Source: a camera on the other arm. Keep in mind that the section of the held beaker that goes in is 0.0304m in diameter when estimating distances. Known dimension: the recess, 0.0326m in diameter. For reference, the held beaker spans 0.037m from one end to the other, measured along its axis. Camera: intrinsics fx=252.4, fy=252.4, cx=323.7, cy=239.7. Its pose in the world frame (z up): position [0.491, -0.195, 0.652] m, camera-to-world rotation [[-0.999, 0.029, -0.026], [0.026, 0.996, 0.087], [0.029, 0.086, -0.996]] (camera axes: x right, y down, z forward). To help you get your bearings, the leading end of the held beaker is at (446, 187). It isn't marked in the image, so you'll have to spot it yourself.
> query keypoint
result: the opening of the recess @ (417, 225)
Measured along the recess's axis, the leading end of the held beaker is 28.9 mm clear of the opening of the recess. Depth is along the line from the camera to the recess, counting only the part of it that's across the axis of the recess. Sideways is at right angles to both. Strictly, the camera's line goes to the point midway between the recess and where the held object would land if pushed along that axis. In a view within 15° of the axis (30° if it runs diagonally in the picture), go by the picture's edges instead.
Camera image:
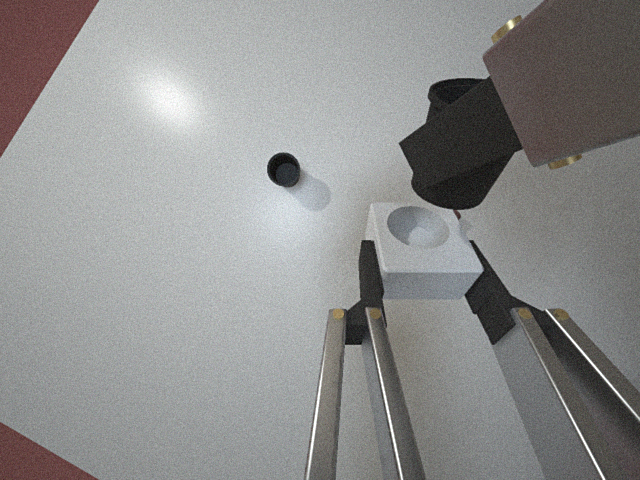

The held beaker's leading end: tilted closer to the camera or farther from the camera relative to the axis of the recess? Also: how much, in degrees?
0.0 degrees
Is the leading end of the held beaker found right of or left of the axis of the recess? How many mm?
right, 5.6 mm
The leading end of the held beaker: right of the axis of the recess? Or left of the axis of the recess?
right
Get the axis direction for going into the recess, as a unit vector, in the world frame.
[0.00, 0.74, -0.68]
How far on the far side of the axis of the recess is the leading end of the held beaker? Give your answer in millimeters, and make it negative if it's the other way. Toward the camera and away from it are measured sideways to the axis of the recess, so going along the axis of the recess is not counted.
-3.2
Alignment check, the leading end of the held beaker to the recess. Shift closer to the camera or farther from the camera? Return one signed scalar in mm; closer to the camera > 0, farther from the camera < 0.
-3.2
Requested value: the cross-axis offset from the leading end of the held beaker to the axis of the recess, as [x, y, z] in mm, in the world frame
[3.2, -3.8, -4.2]
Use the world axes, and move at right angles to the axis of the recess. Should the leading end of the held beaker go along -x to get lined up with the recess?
no
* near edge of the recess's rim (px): (409, 245)
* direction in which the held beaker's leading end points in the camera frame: [0.00, 0.68, 0.74]
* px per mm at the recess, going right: 2.0
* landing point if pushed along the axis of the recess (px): (426, 233)
